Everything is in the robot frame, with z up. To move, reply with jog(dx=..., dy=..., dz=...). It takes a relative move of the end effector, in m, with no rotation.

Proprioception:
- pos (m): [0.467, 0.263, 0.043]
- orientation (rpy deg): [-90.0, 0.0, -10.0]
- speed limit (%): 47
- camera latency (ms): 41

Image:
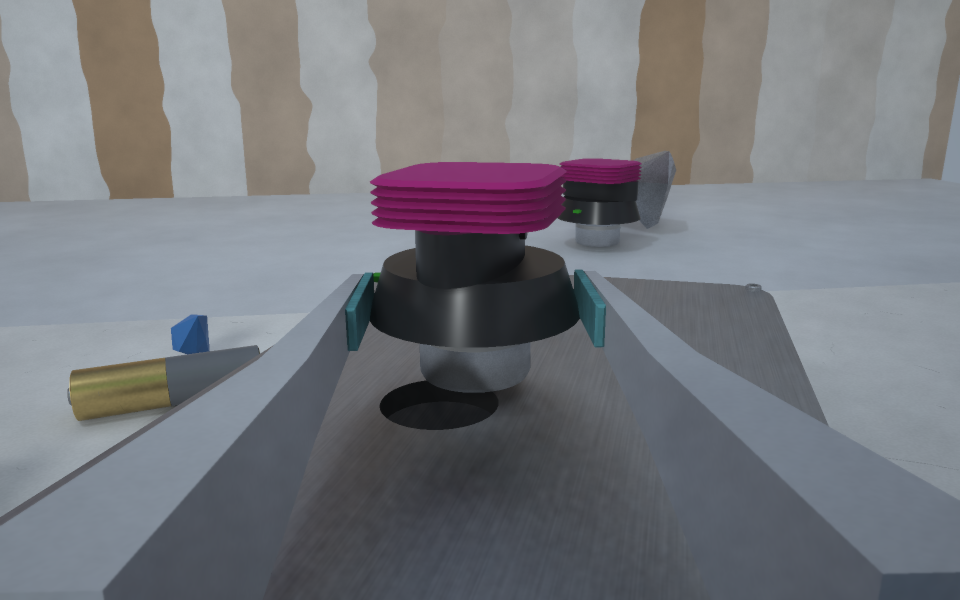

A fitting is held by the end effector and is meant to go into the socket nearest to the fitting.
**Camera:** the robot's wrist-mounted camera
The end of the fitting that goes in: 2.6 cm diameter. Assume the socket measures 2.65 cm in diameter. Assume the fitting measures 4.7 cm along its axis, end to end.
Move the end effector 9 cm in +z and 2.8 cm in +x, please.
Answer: jog(dx=0.028, dy=0.000, dz=0.090)

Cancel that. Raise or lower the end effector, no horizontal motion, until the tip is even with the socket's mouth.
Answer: jog(dx=0.000, dy=0.000, dz=-0.002)
